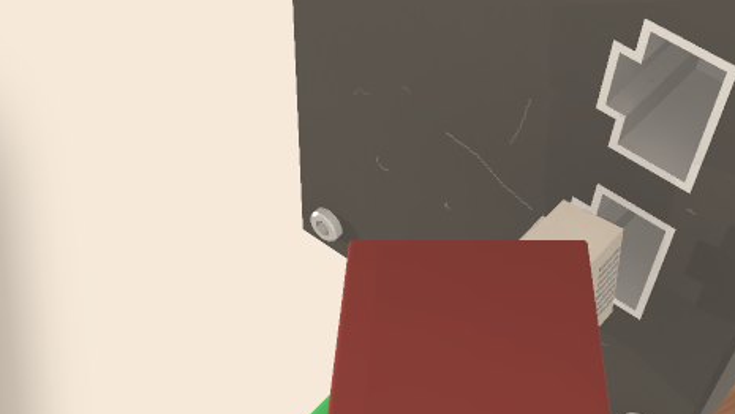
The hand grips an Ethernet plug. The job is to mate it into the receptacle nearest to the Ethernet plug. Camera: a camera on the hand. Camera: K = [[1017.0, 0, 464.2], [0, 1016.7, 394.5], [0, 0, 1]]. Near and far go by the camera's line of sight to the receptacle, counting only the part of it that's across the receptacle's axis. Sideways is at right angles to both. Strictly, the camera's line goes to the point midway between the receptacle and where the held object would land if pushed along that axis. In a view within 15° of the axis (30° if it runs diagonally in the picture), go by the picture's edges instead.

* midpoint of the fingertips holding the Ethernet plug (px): (467,381)
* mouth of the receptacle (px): (619,254)
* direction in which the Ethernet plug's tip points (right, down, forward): [0.60, -0.65, 0.46]
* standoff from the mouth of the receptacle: 5.5 mm
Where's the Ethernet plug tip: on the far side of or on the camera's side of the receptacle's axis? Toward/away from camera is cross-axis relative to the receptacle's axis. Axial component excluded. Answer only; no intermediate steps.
camera's side
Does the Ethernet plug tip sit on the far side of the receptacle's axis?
no
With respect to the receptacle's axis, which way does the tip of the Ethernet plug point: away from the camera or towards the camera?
towards
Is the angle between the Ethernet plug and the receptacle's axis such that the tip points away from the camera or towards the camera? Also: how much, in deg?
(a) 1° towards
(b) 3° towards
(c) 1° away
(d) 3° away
b
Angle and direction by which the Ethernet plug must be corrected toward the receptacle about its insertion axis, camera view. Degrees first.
7° clockwise
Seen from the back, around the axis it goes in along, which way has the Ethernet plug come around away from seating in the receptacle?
Counterclockwise
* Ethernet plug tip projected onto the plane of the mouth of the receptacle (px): (619,225)
